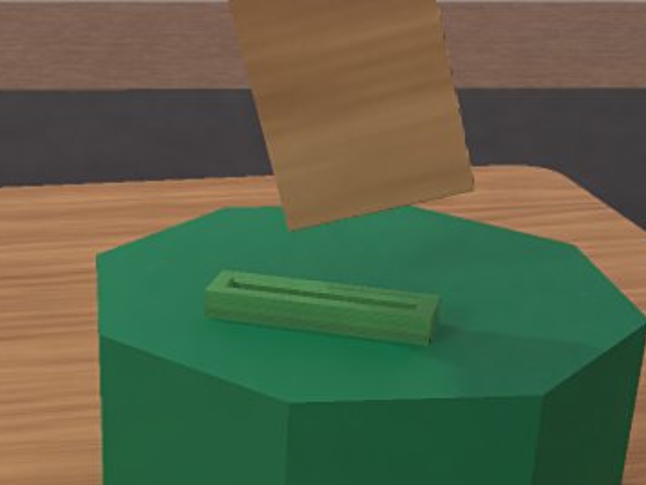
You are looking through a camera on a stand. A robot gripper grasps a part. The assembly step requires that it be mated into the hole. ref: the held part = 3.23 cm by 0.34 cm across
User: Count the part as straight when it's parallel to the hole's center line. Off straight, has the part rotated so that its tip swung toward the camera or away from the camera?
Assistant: Toward the camera
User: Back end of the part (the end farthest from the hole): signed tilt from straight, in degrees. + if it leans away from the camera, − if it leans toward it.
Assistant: 2°
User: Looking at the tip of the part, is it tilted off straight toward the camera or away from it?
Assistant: Toward
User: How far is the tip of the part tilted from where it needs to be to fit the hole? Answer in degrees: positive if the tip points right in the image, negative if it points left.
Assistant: +17°
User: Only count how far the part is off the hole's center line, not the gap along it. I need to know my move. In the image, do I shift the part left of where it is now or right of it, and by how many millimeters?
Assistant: Left of it, 9 mm
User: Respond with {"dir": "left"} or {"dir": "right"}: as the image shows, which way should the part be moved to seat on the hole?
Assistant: {"dir": "left"}
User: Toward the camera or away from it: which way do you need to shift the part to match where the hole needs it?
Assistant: Toward
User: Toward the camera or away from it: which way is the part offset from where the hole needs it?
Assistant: Away
